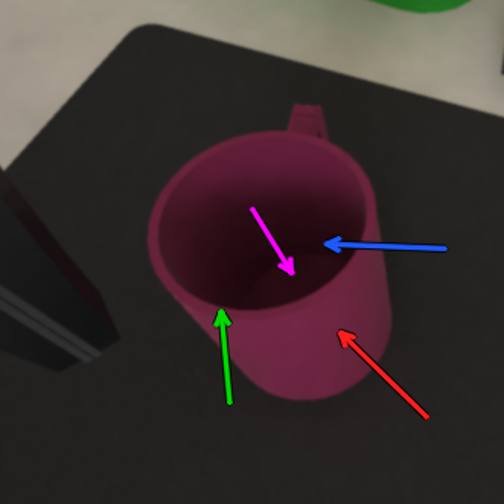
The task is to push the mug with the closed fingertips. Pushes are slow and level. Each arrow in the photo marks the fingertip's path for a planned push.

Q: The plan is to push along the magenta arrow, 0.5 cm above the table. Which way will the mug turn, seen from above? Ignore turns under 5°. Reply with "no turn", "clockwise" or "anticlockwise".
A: no turn
